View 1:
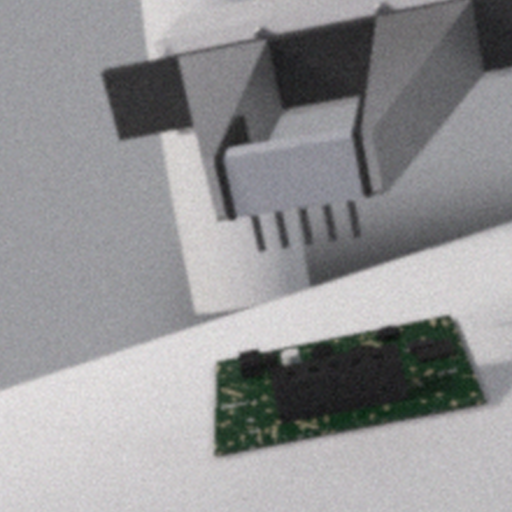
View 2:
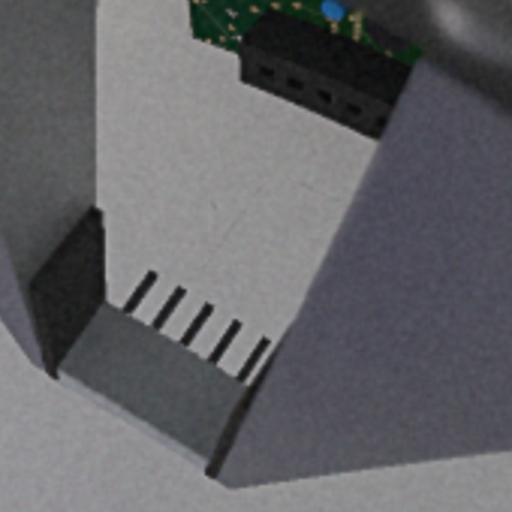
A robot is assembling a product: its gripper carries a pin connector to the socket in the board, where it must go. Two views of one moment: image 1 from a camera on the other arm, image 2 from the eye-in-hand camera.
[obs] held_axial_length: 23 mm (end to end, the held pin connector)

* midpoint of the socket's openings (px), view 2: (324,97)
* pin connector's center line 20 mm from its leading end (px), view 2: (140,407)
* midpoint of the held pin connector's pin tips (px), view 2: (210,305)
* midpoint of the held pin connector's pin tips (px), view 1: (309,243)
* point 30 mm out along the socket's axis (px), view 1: (310,245)

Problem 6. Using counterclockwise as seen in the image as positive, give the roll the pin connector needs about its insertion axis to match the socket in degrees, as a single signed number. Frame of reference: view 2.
8.6

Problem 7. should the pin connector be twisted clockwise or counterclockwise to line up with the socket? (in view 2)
counterclockwise
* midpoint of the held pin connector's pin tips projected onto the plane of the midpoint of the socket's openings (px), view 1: (340,393)
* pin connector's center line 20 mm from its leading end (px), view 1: (290,153)
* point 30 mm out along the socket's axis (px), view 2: (227,227)
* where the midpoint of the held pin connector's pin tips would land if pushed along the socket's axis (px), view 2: (318,151)

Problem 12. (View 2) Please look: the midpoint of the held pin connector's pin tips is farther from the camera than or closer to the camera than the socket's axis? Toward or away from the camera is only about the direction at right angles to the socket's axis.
farther

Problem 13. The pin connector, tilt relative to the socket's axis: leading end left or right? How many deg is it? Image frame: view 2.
0.0 degrees
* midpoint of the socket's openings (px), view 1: (334,364)
